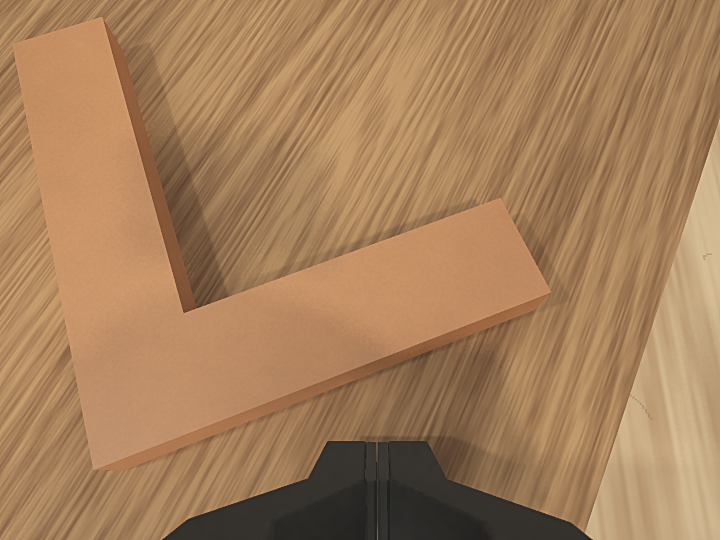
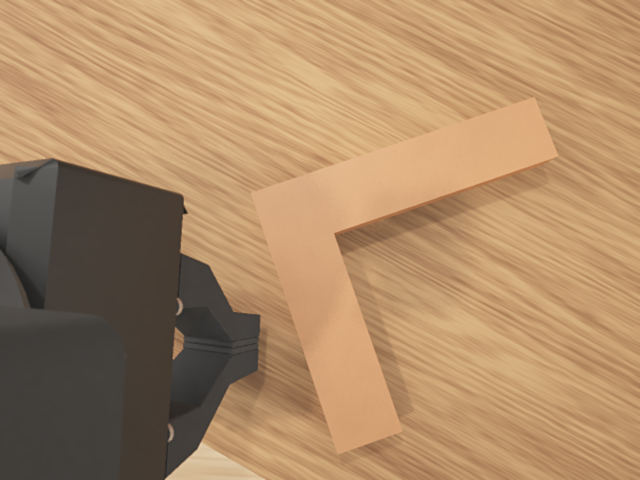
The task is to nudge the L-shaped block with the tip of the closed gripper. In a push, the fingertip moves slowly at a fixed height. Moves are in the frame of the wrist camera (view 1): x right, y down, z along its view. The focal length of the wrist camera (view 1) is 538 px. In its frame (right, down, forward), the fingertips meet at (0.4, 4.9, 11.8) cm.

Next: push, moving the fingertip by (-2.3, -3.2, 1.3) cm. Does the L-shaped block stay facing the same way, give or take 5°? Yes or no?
Yes
